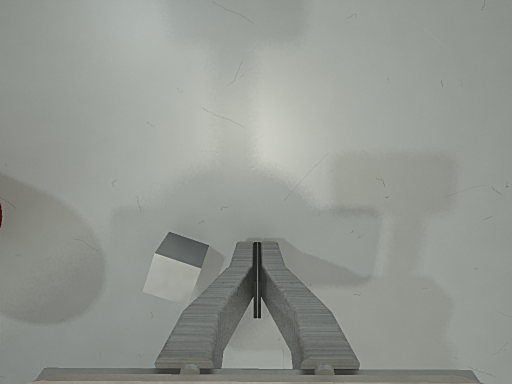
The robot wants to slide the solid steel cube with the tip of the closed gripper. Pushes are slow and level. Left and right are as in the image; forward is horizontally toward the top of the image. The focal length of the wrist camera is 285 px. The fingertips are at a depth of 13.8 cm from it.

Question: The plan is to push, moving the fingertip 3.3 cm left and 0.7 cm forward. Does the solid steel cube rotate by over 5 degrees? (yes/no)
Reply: yes

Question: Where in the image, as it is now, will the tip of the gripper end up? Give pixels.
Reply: (187, 245)

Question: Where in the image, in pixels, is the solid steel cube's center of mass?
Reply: (177, 267)

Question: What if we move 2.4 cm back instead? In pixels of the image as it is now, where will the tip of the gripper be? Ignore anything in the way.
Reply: (257, 298)

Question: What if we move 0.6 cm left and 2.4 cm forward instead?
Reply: (243, 212)
